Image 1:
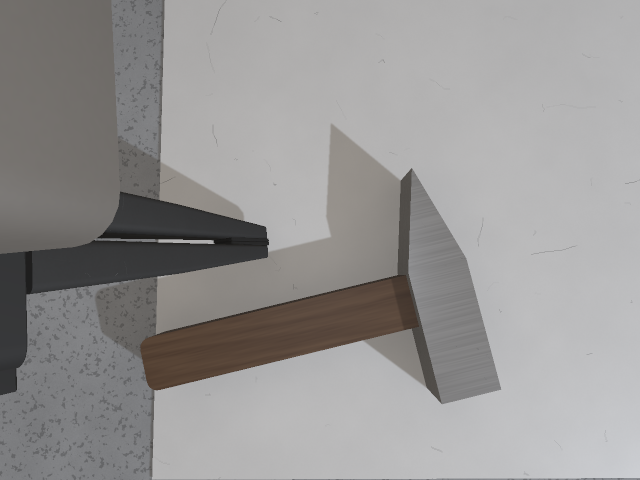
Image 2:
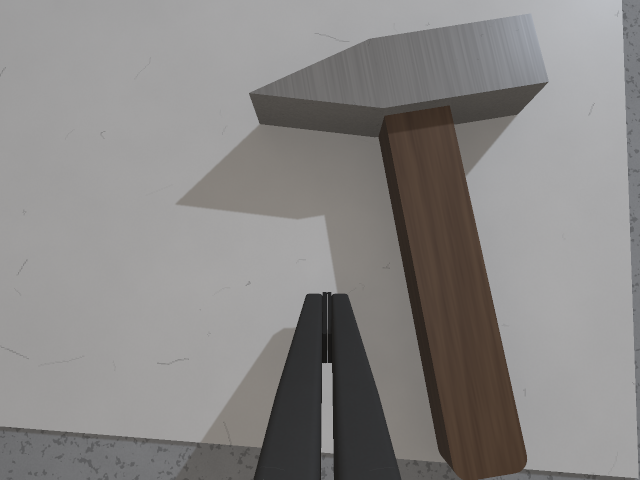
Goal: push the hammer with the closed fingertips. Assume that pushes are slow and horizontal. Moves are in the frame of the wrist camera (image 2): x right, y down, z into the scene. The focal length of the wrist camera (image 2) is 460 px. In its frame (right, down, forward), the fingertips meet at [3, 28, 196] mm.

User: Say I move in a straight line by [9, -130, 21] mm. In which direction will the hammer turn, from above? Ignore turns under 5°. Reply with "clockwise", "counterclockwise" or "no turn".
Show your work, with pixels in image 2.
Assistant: The push goes from [327, 305] to [346, 23].
In image 2, it goes mostly up.
The center of mass is at [418, 98]. Projected to the push's height, it's at [415, 106].
The push's line passes left of the center of mass.
Pushing up, left of the center of mass, turns it clockwise.
Answer: clockwise
